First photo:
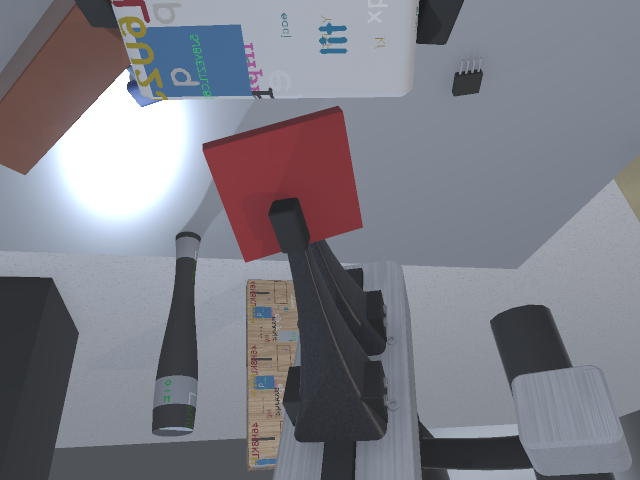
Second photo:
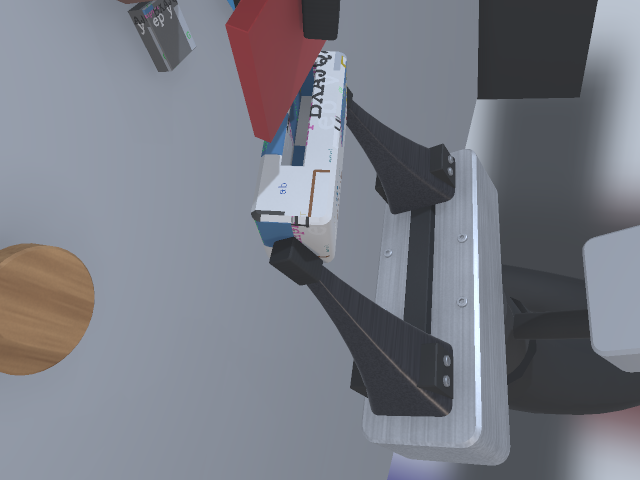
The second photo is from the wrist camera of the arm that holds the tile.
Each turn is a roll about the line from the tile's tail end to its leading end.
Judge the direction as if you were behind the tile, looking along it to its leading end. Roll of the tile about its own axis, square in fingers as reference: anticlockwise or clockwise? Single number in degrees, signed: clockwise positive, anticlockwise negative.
19.1

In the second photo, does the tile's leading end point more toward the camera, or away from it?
away

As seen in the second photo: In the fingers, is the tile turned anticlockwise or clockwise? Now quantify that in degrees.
clockwise, 19.1 degrees
